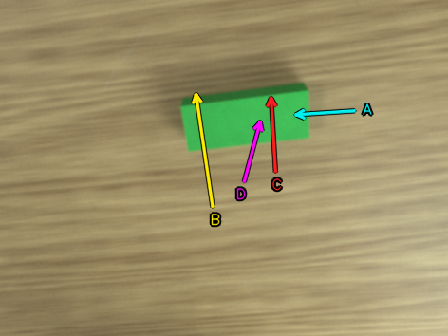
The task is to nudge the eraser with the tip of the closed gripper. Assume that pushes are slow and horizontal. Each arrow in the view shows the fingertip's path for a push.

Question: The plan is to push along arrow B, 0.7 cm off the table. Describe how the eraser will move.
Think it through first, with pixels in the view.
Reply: The push goes from [212, 206] to [196, 94].
In the view, it goes mostly up.
The center of mass is at [245, 117].
The push's line passes left of the center of mass.
Pushing up, left of the center of mass, turns it clockwise.
Answer: It slides, and turns clockwise by about 45° (seen from above).
